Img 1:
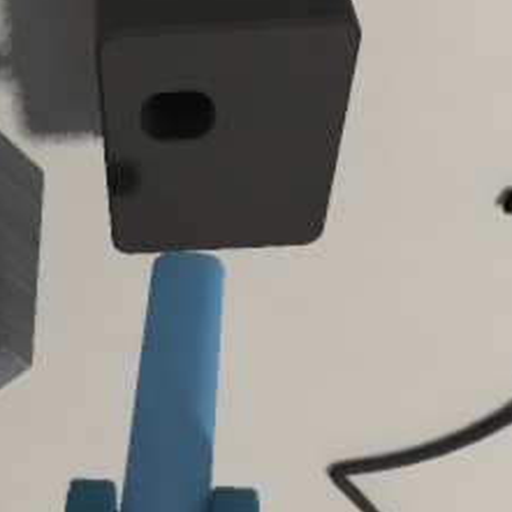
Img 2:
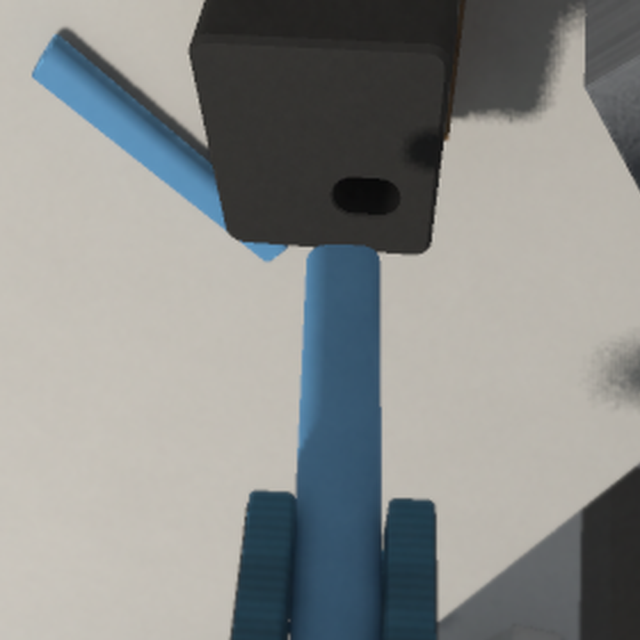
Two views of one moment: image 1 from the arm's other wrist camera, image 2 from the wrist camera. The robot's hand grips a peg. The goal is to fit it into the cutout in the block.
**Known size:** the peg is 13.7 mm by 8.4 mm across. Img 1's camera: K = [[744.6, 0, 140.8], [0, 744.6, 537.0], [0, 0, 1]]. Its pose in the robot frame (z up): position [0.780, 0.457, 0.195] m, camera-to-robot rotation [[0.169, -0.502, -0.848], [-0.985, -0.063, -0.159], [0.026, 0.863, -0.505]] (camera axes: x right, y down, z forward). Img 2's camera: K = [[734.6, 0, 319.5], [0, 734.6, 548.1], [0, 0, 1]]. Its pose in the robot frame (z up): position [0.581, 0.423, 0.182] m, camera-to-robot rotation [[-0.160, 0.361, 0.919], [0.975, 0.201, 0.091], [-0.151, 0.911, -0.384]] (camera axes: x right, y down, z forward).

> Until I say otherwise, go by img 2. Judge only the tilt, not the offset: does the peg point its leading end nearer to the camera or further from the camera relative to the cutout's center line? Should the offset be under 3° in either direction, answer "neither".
neither
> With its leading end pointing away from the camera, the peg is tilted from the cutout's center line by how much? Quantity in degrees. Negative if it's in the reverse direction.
+1.3
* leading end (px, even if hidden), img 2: (343, 260)
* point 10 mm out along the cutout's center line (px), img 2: (360, 232)
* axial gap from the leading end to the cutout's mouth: 29.5 mm
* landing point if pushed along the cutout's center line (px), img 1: (180, 173)
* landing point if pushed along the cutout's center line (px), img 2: (363, 149)
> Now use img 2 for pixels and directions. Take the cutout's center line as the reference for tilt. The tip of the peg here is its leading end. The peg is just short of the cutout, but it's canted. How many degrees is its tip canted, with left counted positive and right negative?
+7.0°
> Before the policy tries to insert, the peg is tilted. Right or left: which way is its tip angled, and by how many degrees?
Left, 7.0 degrees
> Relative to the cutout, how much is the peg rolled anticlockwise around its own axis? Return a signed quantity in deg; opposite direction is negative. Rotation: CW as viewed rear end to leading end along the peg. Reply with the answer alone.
-2.7
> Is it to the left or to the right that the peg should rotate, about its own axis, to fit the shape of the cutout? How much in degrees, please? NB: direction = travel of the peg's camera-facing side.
2.7° left
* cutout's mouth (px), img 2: (366, 198)
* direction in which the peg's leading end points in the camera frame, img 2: [0.03, -0.92, 0.40]
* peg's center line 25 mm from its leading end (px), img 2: (341, 370)
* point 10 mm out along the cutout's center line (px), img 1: (179, 148)
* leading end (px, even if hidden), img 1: (188, 268)
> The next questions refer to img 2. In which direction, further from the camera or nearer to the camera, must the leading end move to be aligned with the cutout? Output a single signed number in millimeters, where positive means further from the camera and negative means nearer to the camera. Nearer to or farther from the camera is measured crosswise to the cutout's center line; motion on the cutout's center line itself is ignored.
+11.6
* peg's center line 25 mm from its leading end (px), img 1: (178, 367)
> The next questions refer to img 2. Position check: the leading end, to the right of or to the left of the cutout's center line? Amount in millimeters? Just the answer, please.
2.4 mm left
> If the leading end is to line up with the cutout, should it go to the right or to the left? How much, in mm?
2.4 mm right
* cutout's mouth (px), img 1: (177, 117)
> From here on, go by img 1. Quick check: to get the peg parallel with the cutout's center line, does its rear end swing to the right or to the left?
right
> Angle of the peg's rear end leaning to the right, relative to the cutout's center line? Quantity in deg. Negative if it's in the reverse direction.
-7.1
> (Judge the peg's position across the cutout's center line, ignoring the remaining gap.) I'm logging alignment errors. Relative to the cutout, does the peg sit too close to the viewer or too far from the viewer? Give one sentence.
It sits too far from the viewer.
